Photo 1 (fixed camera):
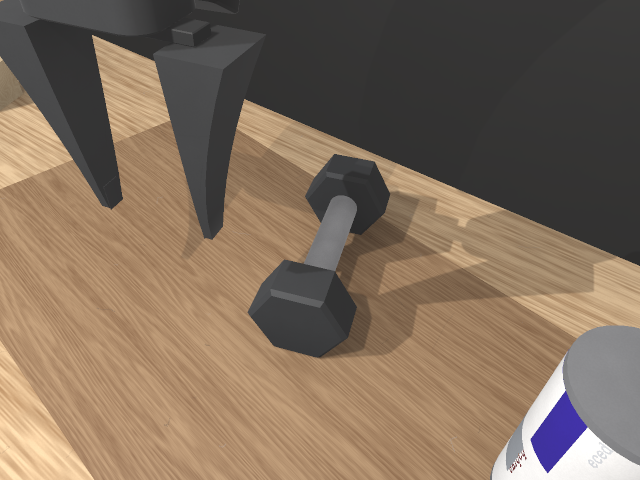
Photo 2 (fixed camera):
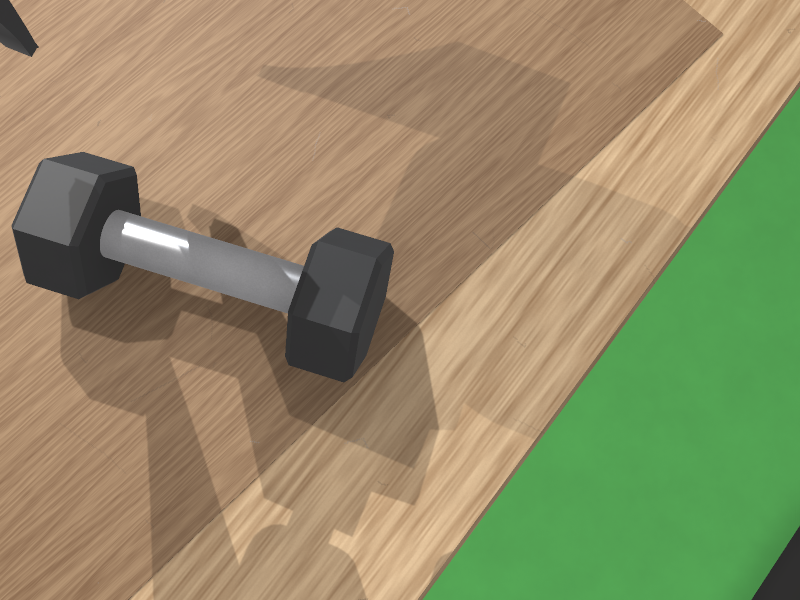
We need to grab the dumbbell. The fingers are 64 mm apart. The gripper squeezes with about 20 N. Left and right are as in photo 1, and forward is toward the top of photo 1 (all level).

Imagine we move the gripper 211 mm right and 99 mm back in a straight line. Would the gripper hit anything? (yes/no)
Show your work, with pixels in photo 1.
Path of the gripper's tip: [162, 218] to [569, 370]
Height above the table: 103 mm to 103 mm
After 188 mm, a finger hits the can at [571, 354].
Answer: yes
